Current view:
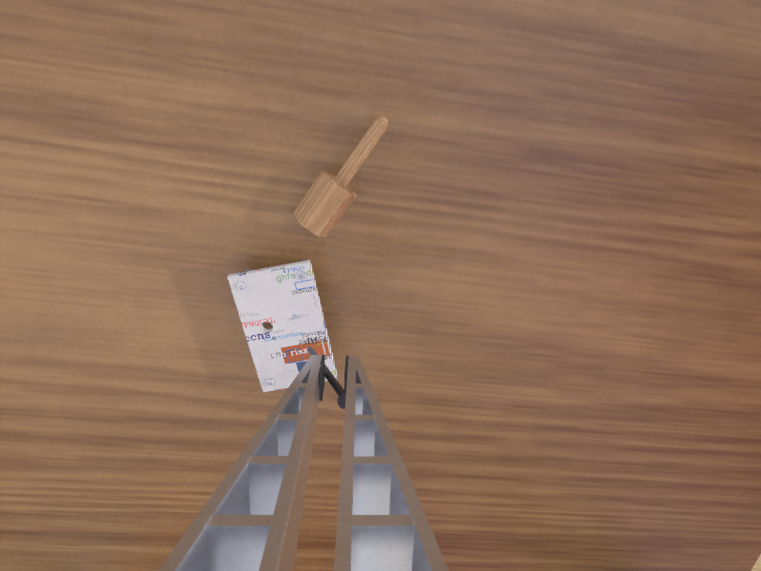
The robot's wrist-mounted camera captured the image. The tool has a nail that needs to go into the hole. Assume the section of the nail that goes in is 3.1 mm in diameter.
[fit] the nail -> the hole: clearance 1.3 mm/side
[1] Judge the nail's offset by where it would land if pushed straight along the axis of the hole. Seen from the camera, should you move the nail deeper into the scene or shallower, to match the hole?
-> Deeper

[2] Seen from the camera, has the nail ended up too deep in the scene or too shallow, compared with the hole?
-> Too shallow

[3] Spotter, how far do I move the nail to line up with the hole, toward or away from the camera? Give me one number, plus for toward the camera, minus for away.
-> -7 mm

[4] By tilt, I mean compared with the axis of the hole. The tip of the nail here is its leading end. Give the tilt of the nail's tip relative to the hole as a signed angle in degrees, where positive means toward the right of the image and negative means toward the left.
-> -18°

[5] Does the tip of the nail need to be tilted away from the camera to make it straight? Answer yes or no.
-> no

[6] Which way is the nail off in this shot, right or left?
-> It's off to the right.

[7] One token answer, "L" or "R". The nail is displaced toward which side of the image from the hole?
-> R

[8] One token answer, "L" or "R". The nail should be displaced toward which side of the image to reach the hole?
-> L
